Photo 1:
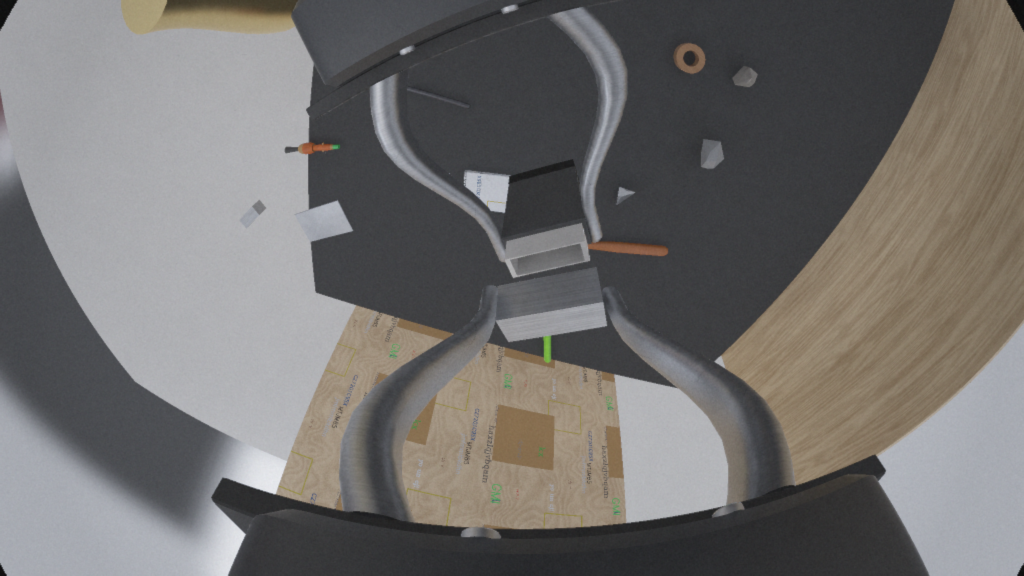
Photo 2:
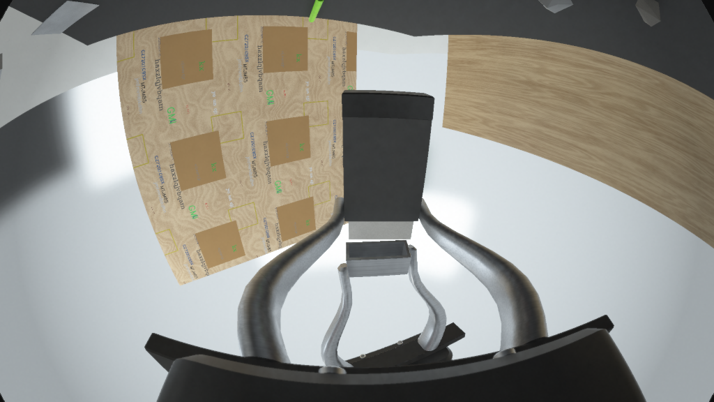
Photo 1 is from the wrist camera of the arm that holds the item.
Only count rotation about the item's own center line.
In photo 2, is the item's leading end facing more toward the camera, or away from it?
toward
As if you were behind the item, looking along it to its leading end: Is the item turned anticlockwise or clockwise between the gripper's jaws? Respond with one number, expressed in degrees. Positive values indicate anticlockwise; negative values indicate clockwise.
17
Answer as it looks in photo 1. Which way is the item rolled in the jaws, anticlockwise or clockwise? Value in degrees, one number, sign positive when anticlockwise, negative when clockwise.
17
